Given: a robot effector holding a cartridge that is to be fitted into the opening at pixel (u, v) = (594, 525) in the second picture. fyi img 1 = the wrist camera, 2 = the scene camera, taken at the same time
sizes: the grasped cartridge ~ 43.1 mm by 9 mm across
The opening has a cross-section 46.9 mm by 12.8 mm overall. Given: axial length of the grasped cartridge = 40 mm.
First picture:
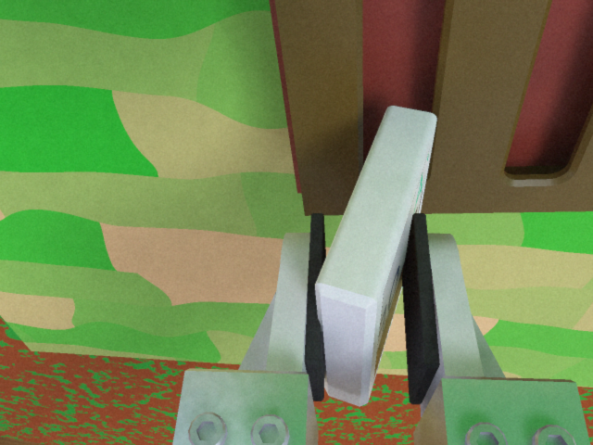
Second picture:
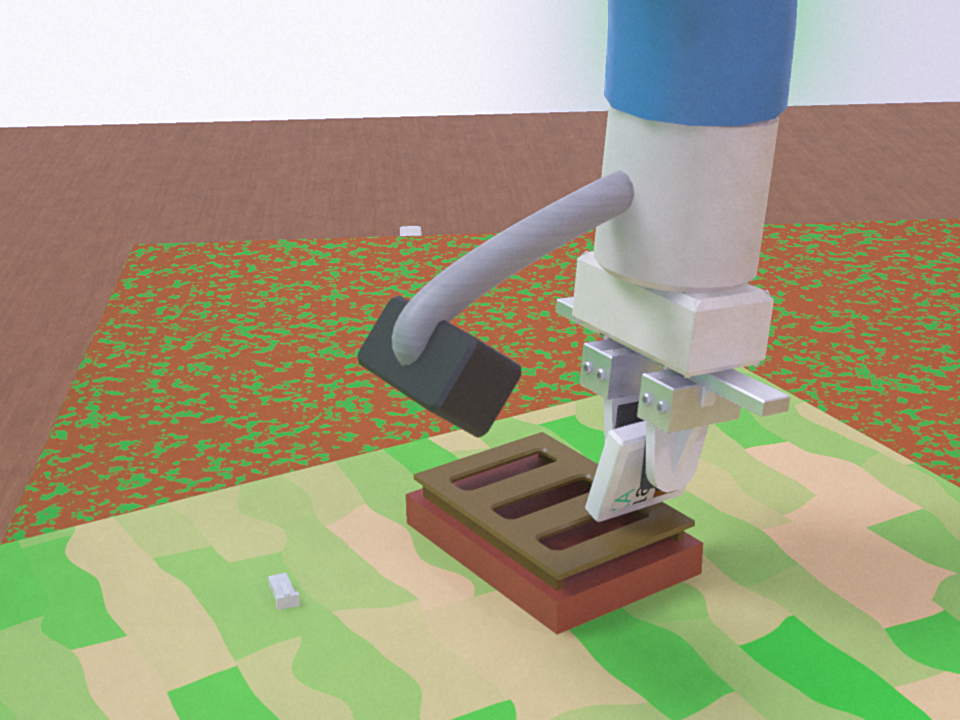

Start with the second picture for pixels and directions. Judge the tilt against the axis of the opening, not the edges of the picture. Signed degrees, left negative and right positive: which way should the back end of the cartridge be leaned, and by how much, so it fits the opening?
-12°
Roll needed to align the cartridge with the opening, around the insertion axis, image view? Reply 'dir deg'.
ccw 2
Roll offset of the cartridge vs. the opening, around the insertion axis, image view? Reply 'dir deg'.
cw 2
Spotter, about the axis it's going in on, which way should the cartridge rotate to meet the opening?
Counterclockwise
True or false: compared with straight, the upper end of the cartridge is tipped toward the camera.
True
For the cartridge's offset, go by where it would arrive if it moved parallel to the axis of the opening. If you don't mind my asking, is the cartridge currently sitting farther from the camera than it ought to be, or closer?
farther
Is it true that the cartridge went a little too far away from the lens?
Yes
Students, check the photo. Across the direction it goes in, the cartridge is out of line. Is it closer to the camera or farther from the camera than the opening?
Farther
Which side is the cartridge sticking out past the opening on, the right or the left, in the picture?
right
